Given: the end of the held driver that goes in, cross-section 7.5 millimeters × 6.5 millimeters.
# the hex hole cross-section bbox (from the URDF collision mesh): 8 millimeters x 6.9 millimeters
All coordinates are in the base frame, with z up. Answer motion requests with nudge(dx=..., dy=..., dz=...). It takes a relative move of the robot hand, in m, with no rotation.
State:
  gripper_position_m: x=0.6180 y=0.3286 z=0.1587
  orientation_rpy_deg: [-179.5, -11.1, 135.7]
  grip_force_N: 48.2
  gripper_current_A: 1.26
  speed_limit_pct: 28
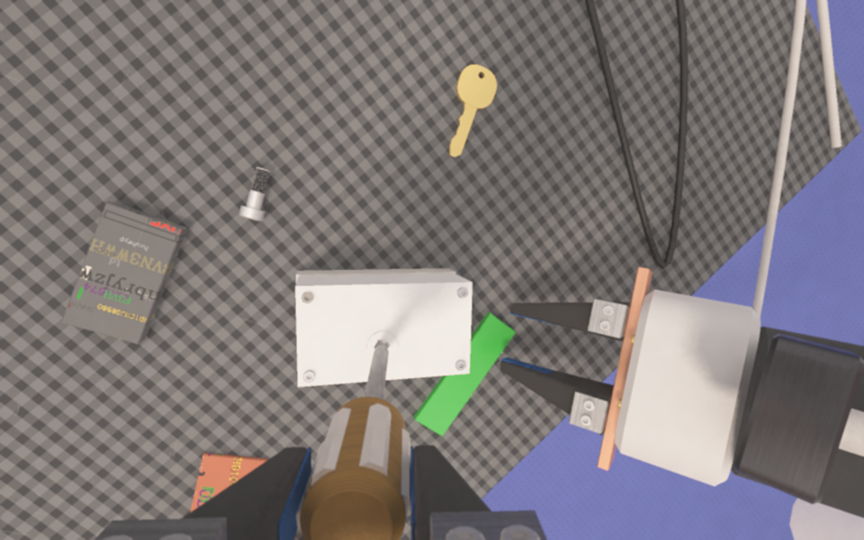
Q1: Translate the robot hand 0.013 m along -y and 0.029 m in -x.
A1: nudge(dx=-0.0290, dy=-0.0130, dz=0.0000)
